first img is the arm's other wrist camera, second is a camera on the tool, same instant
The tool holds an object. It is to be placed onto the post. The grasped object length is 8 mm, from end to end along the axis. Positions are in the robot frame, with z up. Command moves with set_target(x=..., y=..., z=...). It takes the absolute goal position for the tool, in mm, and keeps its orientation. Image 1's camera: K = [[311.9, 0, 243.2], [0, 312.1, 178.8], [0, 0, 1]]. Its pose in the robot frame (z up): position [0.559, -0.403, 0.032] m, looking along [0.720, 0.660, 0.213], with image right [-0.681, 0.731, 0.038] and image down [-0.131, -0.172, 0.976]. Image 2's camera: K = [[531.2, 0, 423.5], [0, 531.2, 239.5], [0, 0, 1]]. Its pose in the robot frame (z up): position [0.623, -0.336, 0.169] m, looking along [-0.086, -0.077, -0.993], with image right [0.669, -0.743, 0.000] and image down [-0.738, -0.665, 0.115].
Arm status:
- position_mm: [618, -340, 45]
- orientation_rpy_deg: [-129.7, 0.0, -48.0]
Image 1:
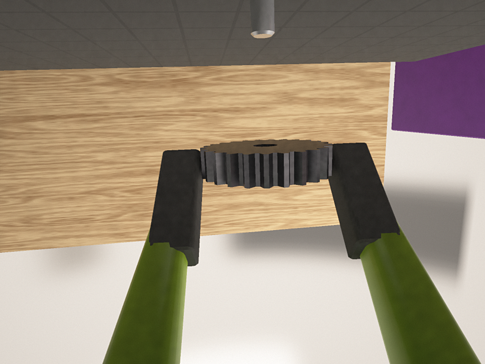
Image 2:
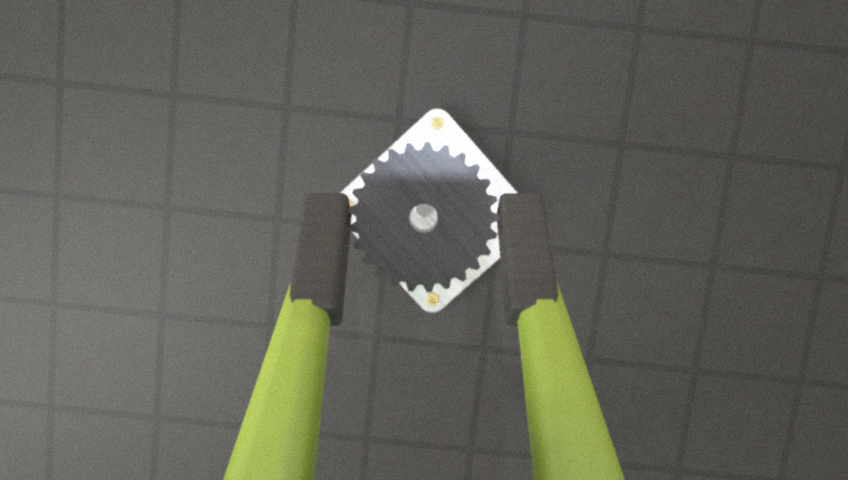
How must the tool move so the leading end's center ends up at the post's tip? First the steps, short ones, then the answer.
Now at [618, -340, 45]
Move by [0, 0, -27]
x: 618 + 0 = 618
y: -340 + 0 = -340
z: 45 - 27 = 18
Final answer: set_target(x=618, y=-340, z=18)
